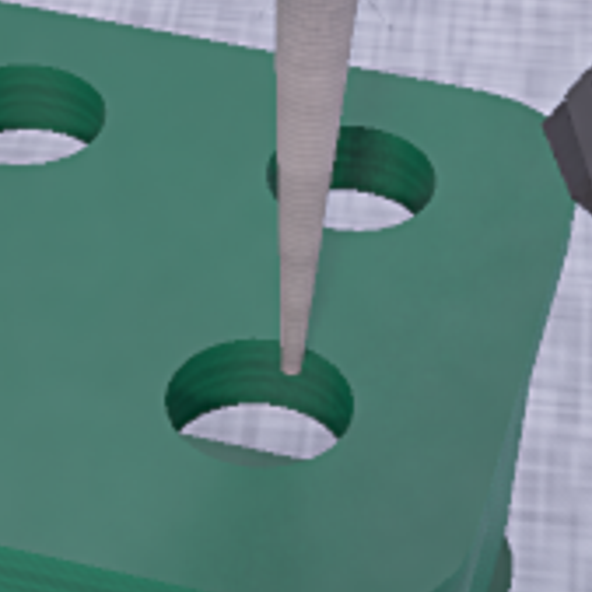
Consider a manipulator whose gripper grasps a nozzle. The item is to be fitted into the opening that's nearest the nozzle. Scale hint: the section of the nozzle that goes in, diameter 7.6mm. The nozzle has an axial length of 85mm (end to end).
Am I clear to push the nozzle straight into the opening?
Yes. It's lined up and straight, so push it straight in.
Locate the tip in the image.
(291, 367)
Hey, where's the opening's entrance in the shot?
(259, 401)
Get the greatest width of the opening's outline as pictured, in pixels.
188 px
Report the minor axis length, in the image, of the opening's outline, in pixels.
128 px
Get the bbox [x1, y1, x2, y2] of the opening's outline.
[165, 339, 353, 467]
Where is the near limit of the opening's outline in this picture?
(255, 467)
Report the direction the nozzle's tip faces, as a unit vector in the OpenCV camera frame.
[-0.04, 0.64, 0.77]
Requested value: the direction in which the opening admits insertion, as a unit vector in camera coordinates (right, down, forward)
[-0.03, 0.66, 0.75]
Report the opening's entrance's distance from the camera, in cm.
17.5 cm
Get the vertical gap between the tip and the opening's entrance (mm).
2 mm
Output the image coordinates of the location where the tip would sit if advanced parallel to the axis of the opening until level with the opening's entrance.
(290, 385)
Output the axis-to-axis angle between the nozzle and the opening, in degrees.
1.3 deg
